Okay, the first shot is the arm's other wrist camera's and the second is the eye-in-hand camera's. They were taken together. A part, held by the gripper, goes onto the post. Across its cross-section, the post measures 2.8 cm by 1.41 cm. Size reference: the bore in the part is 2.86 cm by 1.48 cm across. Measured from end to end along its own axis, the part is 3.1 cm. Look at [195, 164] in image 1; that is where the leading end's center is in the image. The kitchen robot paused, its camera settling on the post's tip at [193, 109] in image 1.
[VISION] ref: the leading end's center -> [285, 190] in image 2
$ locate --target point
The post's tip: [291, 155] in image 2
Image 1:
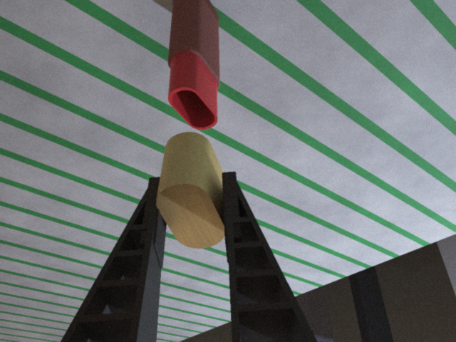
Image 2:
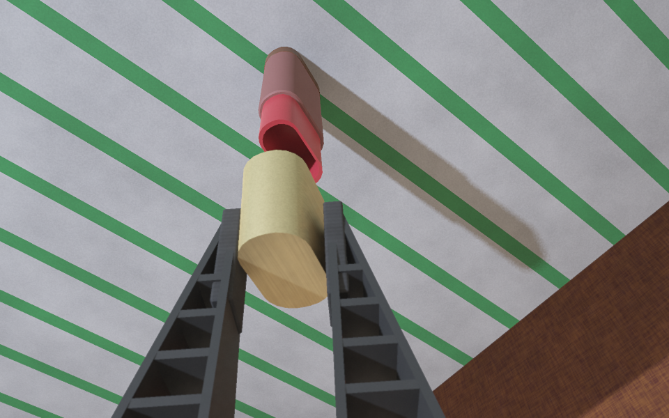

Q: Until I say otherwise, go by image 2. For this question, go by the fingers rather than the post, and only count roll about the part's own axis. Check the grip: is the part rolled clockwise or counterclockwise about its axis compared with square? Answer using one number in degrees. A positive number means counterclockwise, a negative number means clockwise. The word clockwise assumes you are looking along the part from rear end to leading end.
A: 14.8

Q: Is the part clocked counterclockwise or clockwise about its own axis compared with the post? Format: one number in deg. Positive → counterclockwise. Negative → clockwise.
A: -10.6

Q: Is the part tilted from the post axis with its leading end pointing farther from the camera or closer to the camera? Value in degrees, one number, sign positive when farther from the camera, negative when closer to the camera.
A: -14.3

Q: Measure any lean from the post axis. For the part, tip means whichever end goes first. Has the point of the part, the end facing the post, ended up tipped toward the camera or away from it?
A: Toward the camera

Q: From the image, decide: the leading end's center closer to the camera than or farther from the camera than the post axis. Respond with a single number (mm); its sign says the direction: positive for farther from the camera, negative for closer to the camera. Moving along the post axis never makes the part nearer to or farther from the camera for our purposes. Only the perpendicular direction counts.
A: -2.4

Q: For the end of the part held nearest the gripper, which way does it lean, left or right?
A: right

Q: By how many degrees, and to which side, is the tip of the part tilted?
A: 1.6° to the left
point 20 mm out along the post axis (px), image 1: [192, 144]
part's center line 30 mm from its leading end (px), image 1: [192, 216]
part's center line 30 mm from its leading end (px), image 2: [286, 271]
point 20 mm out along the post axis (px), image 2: [290, 183]
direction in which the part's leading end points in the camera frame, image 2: [-0.06, -0.72, 0.70]
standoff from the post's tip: 28.5 mm
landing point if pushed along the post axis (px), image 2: [287, 148]
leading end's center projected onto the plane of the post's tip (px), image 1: [196, 113]

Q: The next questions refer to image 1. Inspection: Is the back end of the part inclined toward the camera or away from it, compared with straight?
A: The back end is inclined 14.3° toward the camera.

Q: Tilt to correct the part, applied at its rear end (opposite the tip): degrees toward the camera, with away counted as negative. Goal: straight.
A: -14.3°
